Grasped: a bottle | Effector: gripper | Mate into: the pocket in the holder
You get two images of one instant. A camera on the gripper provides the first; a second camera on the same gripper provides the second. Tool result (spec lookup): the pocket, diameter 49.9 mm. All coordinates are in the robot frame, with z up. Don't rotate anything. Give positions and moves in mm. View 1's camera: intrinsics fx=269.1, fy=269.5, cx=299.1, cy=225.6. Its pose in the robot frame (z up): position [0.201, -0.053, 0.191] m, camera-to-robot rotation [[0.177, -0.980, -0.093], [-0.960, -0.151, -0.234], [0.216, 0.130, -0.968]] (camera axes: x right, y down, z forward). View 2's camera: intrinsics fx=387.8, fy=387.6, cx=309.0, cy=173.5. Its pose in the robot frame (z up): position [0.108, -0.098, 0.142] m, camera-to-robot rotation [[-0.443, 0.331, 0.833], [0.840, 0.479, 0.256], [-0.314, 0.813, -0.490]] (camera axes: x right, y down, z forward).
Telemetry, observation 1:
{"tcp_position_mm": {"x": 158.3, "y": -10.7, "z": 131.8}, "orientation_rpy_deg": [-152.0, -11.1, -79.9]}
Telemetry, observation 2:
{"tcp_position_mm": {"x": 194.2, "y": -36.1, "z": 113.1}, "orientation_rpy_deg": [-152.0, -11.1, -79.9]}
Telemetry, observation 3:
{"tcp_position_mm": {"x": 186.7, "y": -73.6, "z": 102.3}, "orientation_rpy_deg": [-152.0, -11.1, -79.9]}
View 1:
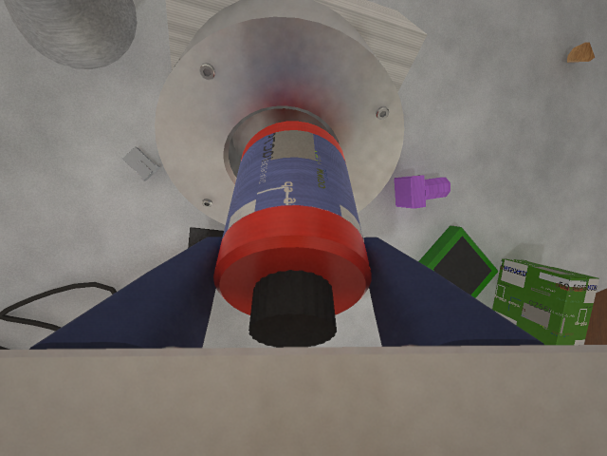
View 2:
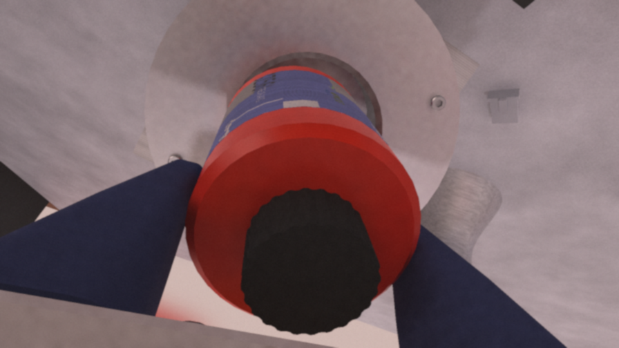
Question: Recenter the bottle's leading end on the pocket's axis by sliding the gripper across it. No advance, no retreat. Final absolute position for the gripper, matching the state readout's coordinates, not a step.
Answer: {"x": 185.1, "y": -69.5, "z": 101.0}
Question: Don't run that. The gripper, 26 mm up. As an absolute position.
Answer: {"x": 186.7, "y": -73.6, "z": 128.3}
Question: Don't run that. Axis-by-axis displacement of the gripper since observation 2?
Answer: {"x": -7.5, "y": -37.5, "z": -10.8}
